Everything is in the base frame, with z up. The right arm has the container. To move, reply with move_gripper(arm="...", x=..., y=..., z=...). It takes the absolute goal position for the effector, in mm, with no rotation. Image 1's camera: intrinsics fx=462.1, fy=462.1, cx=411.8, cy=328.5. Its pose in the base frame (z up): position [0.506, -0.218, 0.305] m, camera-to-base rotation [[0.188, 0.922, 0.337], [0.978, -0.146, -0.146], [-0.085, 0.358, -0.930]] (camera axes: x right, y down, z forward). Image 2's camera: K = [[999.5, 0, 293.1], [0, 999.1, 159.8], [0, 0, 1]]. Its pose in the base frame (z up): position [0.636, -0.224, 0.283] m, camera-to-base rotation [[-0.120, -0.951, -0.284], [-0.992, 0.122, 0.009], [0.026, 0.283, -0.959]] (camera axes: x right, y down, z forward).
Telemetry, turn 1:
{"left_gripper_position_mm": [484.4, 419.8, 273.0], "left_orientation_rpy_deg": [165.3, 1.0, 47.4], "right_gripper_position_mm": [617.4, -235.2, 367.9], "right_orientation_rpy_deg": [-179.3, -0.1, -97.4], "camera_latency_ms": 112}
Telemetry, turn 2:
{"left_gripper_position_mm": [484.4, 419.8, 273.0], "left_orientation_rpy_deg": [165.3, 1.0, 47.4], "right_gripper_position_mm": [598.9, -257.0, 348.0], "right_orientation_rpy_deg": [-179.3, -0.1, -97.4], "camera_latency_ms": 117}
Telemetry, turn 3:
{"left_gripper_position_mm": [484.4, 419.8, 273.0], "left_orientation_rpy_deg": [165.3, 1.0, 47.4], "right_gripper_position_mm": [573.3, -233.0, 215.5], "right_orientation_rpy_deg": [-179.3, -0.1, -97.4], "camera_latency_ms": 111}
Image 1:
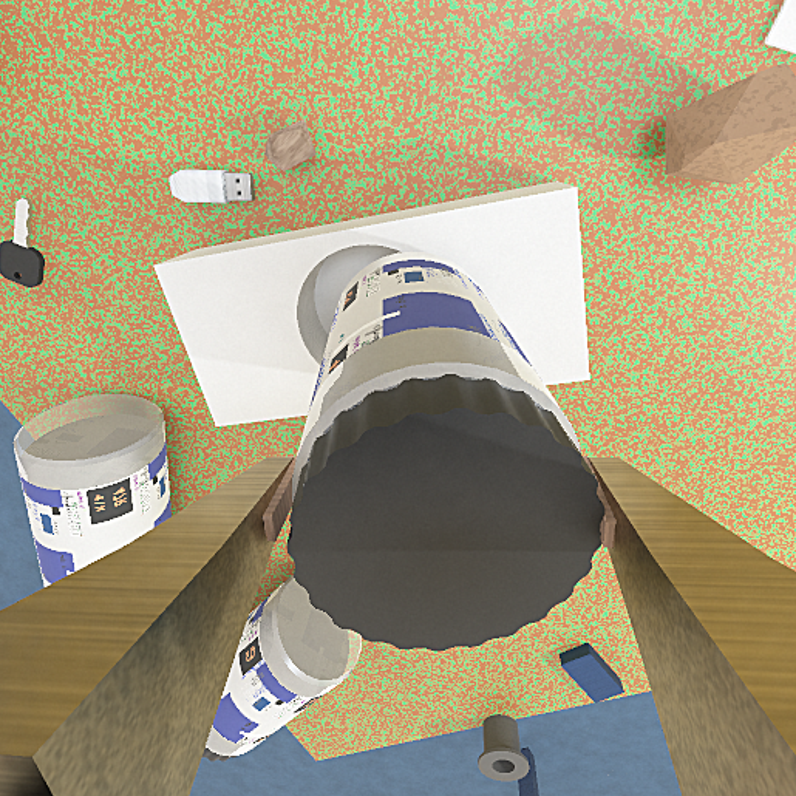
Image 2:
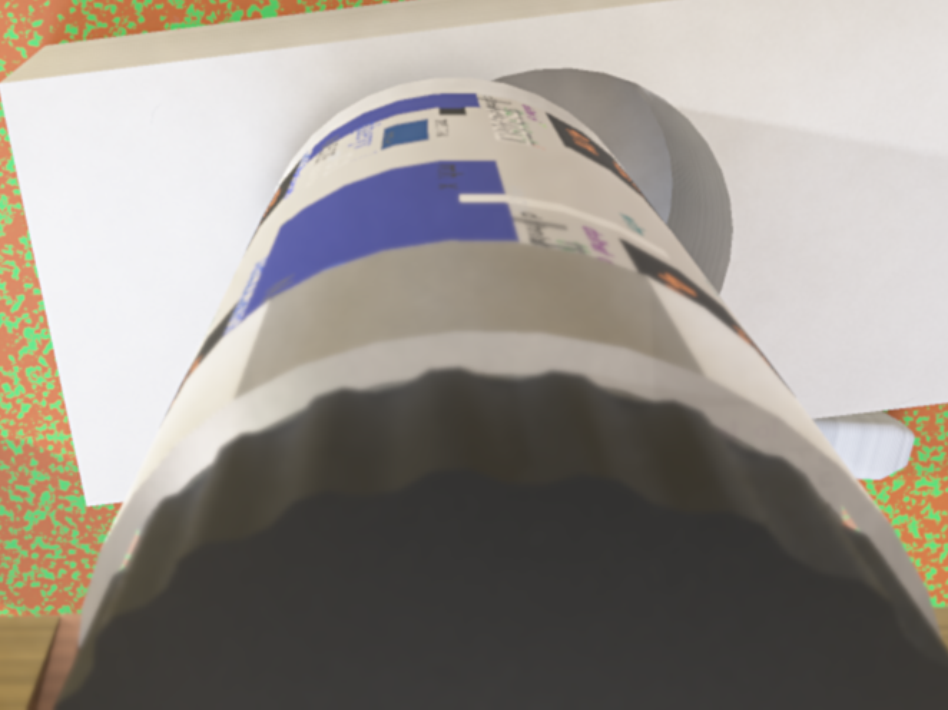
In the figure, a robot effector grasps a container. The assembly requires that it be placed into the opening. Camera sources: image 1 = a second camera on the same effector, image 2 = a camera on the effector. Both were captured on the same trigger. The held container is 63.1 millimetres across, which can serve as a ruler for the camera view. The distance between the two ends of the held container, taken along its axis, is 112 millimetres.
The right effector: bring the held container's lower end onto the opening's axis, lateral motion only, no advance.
move_gripper(arm="right", x=570.2, y=-250.5, z=215.5)
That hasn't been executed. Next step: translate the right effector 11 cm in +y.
move_gripper(arm="right", x=573.3, y=-123.0, z=215.5)
